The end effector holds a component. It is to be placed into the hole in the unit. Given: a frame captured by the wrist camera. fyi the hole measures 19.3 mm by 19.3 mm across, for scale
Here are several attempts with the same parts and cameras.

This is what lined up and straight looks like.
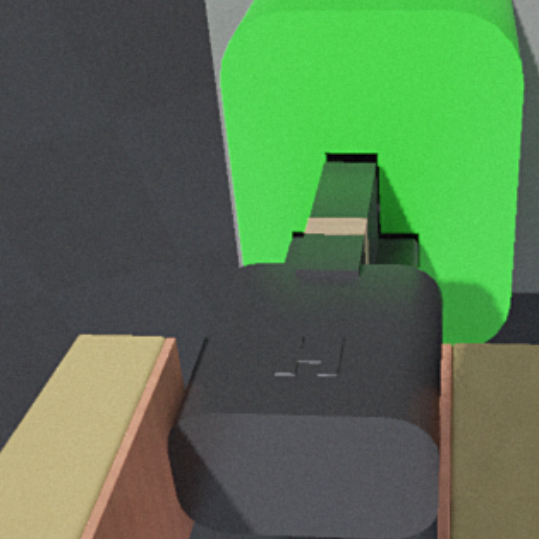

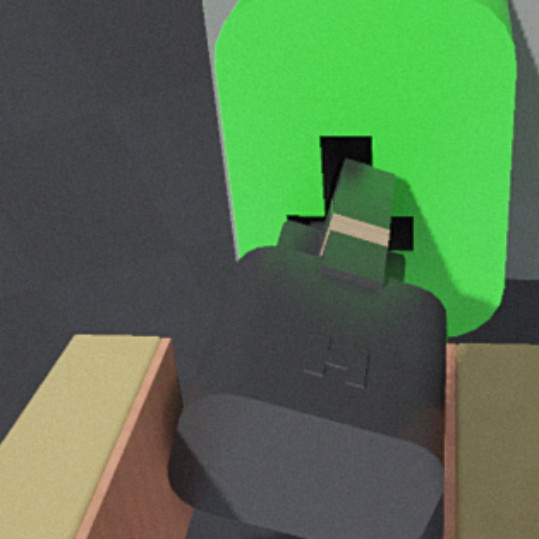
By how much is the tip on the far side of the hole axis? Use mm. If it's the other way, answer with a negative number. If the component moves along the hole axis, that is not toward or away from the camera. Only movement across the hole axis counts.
1

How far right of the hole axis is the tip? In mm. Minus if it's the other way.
1
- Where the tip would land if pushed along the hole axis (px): [354, 205]
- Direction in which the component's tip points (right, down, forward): [0.06, -0.55, 0.83]

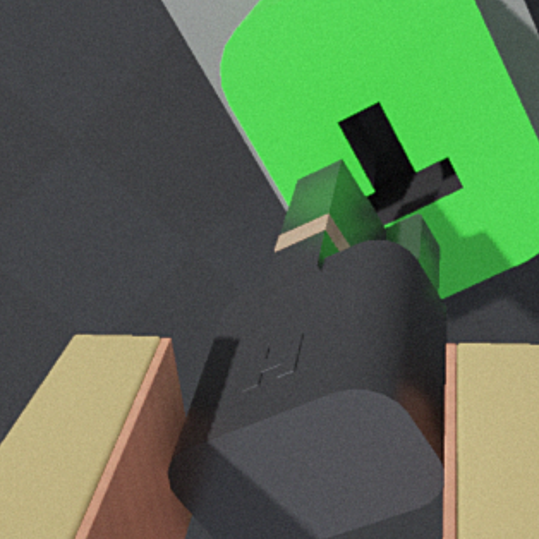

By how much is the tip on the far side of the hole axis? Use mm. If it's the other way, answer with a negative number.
3

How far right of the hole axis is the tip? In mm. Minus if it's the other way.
-5
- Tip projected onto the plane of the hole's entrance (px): [355, 178]
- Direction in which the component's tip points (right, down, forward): [0.06, -0.55, 0.83]

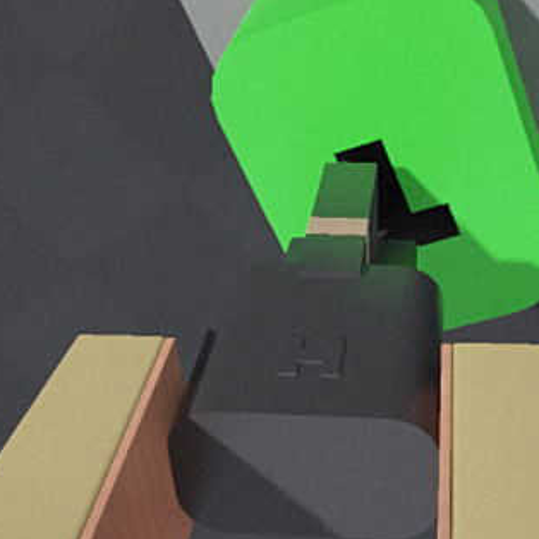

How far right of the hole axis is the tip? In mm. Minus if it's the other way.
-4
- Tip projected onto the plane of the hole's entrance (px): [356, 197]
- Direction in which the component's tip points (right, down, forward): [0.06, -0.55, 0.83]

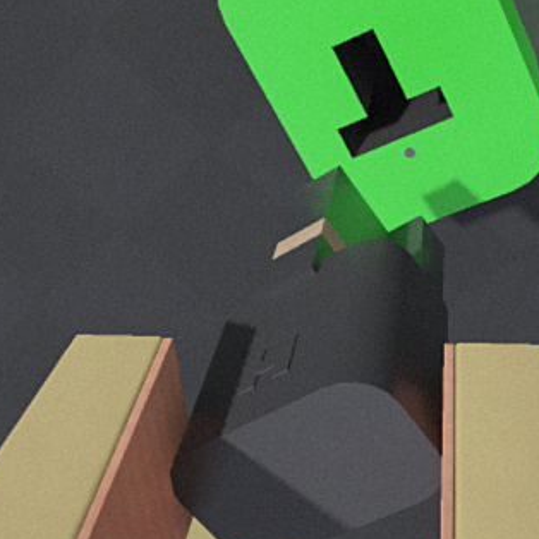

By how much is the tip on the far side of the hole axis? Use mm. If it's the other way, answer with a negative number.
10
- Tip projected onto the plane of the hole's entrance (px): [371, 145]
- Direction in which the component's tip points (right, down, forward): [0.07, -0.53, 0.85]

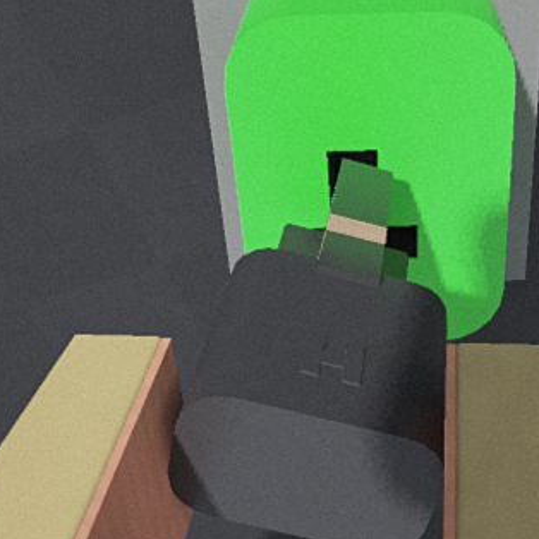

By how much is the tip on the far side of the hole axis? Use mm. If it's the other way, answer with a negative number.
-2

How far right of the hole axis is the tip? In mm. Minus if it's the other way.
0
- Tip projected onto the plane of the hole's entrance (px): [353, 194]
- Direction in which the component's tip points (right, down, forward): [0.06, -0.55, 0.83]
